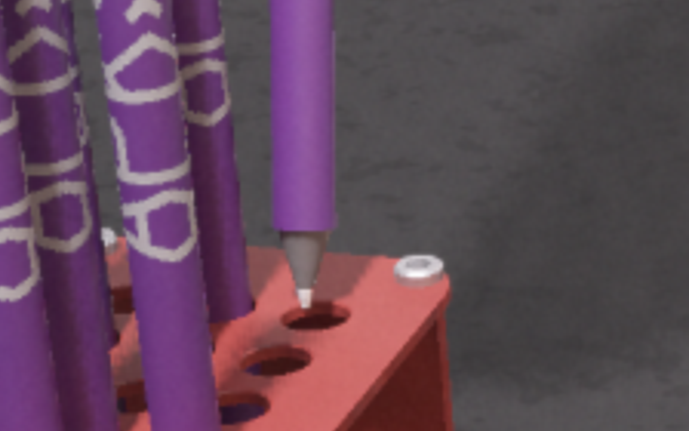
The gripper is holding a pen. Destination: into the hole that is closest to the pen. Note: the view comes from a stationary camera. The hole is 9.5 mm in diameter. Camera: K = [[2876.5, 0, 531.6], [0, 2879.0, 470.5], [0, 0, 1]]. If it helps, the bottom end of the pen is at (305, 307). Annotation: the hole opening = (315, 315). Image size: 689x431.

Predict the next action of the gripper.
Swing the pen's back end 5° left and 17° to the near side, pivoting on its leading end. Shift the pen 1.3 mm right. Then guide it straight in.
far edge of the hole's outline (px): (314, 301)
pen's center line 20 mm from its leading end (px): (303, 160)
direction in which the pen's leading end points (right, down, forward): [0.00, 0.98, 0.18]
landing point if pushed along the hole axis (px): (306, 316)
